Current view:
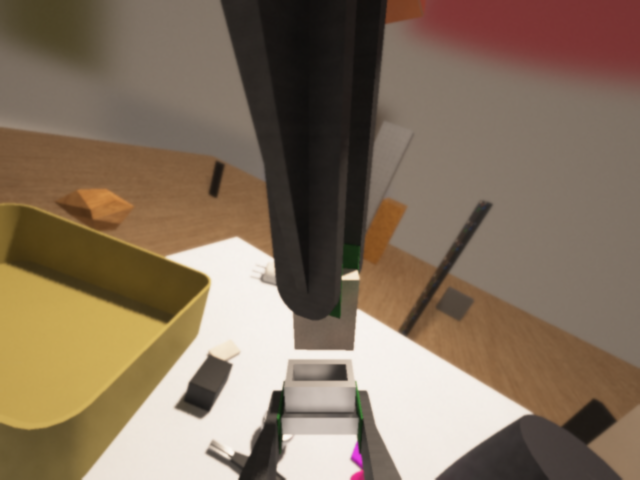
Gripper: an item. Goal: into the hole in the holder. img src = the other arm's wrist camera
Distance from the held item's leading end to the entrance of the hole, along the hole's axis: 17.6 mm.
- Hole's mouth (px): (319, 372)
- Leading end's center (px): (324, 343)
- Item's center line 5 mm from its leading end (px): (324, 331)
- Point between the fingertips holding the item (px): (322, 297)
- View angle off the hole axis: 40°
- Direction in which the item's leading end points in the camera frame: [0.00, 0.92, 0.39]
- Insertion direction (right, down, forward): [0.00, 0.93, 0.37]
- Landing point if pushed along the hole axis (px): (323, 382)
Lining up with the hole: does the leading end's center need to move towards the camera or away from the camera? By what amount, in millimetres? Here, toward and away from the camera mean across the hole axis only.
4.1 mm away
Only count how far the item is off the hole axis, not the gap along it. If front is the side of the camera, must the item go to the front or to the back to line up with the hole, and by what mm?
To the back, 4.1 mm.
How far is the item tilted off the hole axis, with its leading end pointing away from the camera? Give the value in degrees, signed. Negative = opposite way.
2
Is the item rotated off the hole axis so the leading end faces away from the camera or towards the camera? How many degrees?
2° away
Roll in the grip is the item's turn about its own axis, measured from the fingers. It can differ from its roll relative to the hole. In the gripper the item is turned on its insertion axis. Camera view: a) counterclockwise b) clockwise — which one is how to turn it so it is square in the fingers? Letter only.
b
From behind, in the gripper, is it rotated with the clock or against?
against
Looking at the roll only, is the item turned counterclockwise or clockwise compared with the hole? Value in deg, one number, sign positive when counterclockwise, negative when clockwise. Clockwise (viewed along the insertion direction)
-1
